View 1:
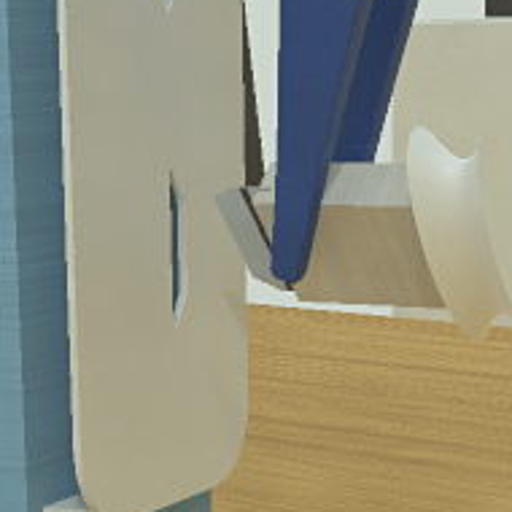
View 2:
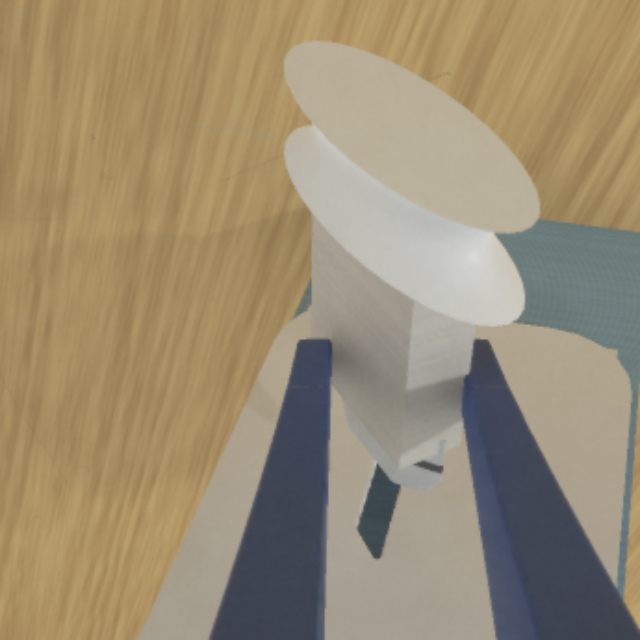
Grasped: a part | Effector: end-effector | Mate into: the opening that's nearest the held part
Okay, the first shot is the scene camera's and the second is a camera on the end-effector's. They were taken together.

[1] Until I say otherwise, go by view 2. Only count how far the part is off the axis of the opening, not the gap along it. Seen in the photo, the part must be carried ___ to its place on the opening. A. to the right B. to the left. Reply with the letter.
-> A

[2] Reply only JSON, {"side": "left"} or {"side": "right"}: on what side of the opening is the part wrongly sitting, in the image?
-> {"side": "left"}

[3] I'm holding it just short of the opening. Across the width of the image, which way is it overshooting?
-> To the left.

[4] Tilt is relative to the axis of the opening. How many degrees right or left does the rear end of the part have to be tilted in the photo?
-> 2° left.

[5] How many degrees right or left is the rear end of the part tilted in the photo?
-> 2° right.

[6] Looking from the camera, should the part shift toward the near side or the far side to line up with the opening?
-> Far side

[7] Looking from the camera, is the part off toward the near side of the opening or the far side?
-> Near side

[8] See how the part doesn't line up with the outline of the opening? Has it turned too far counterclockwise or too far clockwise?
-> counterclockwise

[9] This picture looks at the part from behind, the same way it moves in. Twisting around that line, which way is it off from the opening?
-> Counterclockwise.

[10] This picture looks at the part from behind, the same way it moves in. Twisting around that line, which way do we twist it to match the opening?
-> Clockwise.
